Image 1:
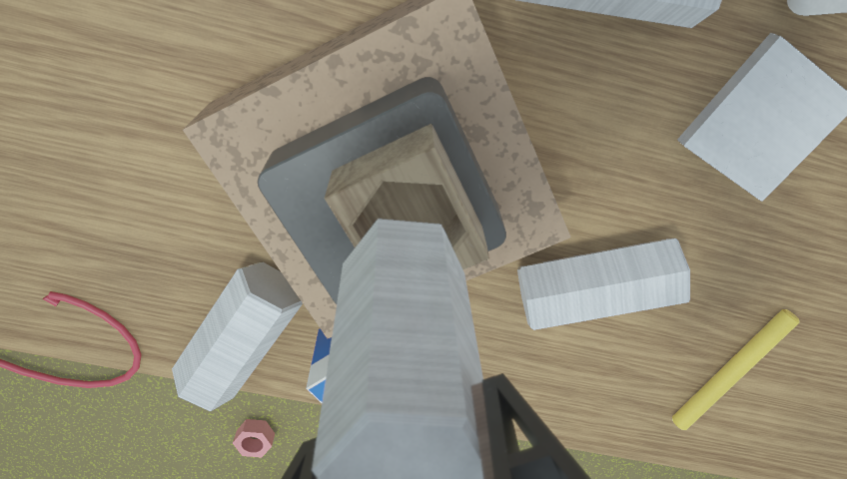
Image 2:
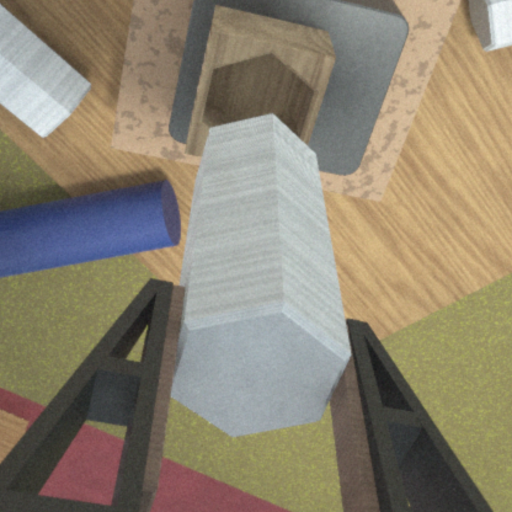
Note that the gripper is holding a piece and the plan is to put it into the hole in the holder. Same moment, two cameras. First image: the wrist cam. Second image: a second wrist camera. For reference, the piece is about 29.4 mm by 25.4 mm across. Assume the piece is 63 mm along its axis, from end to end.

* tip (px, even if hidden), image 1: (404, 266)
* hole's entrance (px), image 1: (409, 229)
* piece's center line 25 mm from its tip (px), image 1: (405, 329)
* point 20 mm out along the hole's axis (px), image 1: (409, 266)
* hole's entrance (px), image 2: (257, 108)
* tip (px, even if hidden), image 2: (255, 165)
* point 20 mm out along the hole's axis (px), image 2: (257, 144)
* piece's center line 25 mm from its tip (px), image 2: (255, 227)
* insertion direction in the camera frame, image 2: [-0.02, -0.47, 0.88]
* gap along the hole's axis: 24.5 mm
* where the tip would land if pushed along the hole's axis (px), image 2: (254, 117)
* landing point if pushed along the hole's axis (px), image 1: (404, 221)

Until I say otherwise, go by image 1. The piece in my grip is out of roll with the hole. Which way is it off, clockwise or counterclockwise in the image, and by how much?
Clockwise, by 2.2°.

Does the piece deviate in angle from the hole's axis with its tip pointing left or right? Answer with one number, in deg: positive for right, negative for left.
-0.7

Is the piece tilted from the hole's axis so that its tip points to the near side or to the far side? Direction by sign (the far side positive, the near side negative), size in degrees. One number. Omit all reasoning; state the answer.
-0.8

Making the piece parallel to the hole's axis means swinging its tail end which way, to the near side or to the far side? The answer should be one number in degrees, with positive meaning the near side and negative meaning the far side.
0.8

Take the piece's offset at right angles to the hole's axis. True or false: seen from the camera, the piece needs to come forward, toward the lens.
False
